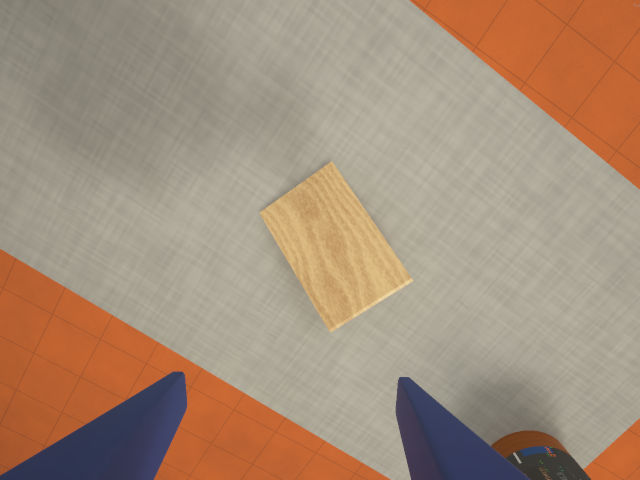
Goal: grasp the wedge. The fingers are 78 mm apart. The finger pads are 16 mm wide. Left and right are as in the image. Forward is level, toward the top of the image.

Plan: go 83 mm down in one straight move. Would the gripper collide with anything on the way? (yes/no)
yes
